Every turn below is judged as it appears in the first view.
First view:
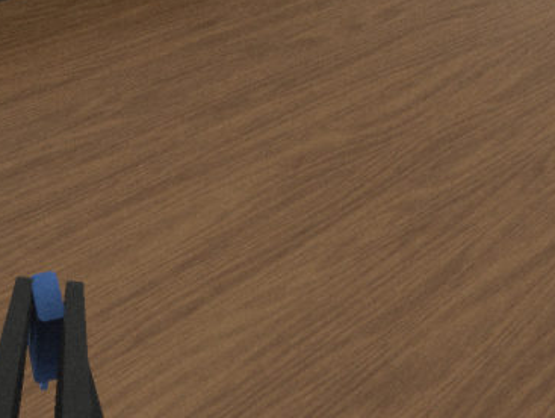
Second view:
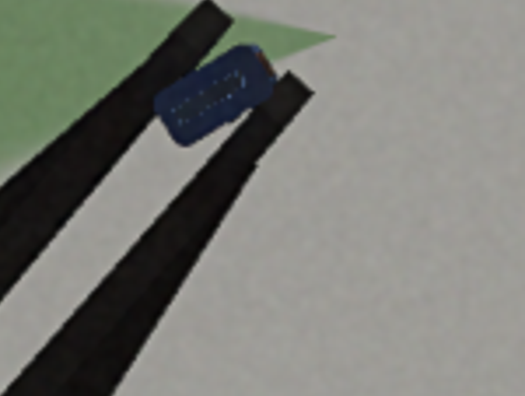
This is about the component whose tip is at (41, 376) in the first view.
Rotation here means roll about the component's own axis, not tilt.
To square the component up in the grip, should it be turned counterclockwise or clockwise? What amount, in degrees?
Clockwise, 17°
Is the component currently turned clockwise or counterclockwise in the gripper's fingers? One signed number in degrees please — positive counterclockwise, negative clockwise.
17
